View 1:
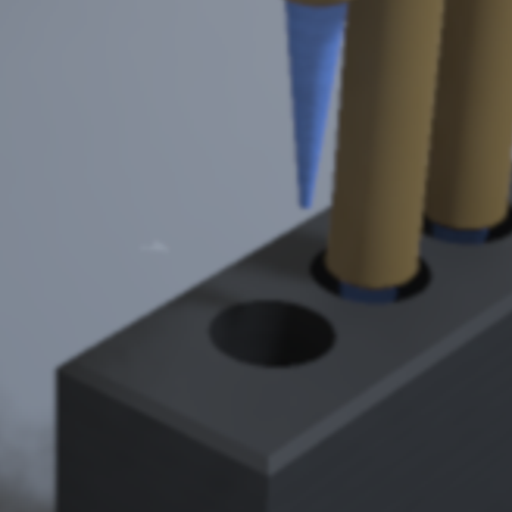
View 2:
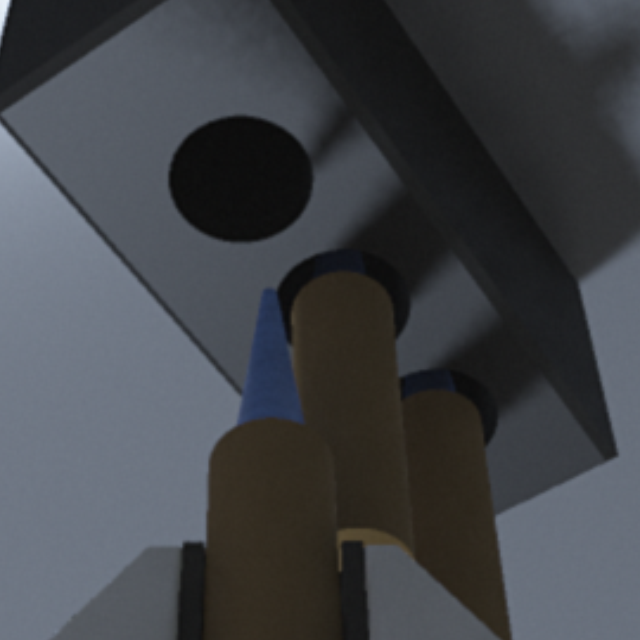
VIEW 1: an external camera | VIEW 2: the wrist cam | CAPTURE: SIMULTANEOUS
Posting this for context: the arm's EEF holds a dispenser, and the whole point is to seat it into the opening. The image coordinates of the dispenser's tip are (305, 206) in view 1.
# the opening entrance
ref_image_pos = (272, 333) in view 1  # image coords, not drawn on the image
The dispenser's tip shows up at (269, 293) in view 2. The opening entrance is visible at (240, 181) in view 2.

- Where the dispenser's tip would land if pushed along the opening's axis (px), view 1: (297, 316)
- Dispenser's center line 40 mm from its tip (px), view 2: (272, 609)
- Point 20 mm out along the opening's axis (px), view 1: (282, 158)
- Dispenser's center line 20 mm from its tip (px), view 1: (314, 20)
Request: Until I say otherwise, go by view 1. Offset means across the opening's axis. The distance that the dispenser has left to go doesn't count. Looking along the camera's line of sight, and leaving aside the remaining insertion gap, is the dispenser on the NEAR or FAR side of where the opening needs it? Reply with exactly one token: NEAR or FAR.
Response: FAR
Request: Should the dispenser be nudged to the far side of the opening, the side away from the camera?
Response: No
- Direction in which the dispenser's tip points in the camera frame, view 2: [0.01, -0.67, 0.75]
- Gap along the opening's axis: 12.9 mm
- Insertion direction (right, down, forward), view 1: [-0.04, 0.76, 0.65]
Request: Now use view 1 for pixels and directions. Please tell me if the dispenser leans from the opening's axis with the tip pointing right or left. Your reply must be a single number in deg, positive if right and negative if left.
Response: +1
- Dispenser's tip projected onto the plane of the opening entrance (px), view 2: (269, 214)
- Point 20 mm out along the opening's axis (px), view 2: (238, 306)
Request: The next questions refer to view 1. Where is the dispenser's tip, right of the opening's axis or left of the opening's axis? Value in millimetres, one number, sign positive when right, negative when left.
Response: +2.5
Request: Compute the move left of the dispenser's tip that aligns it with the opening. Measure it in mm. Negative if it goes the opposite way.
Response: +2.5
